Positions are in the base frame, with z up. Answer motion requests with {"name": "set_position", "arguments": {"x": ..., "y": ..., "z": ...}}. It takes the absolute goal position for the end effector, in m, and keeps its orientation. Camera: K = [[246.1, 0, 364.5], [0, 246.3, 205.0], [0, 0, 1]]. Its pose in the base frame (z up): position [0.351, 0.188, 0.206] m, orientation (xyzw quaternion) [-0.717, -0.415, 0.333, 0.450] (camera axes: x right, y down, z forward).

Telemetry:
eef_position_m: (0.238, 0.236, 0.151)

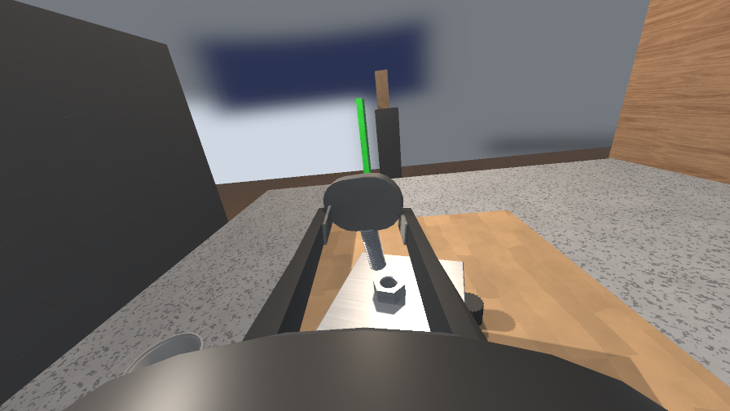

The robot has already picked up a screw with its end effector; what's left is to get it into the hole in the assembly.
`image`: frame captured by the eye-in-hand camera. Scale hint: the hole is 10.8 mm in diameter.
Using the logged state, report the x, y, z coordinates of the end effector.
(0.238, 0.236, 0.151)

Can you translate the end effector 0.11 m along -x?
{"name": "set_position", "arguments": {"x": 0.128, "y": 0.236, "z": 0.151}}
